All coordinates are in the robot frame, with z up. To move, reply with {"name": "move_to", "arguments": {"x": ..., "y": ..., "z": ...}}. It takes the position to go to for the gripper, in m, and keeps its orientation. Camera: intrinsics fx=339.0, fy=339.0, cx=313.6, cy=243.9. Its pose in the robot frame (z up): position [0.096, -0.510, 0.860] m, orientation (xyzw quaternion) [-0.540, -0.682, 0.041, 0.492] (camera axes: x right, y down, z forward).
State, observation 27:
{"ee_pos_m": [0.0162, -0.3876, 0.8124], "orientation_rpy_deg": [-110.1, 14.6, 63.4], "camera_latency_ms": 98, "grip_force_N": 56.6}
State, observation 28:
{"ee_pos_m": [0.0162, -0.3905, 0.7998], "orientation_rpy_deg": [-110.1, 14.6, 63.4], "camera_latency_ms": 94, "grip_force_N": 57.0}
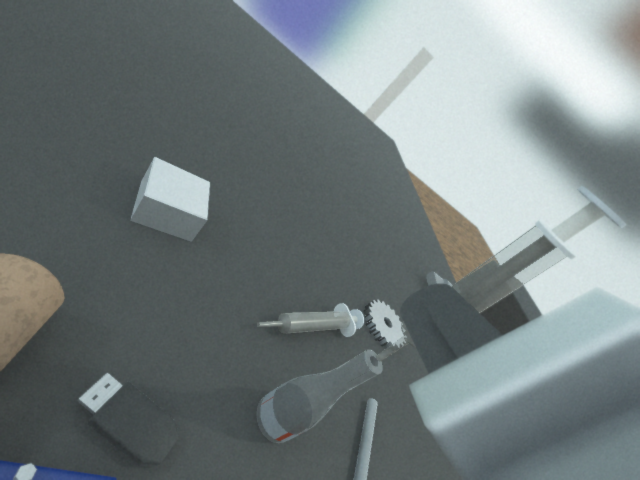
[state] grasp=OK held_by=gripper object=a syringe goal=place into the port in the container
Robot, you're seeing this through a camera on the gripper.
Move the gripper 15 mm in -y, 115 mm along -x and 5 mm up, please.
{"name": "move_to", "arguments": {"x": -0.0988, "y": -0.4055, "z": 0.8048}}

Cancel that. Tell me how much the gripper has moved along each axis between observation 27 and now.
[0.0000, -0.0029, -0.0126]

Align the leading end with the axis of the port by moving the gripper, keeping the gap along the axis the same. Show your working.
Now at [0.0162, -0.3905, 0.7998]
Move by [0.0020, -0.0033, 0.0000]
x: 0.0162 + 0.0020 = 0.0182
y: -0.3905 - 0.0033 = -0.3938
z: 0.7998 + 0.0000 = 0.7998
=> {"name": "move_to", "arguments": {"x": 0.0182, "y": -0.3938, "z": 0.7998}}
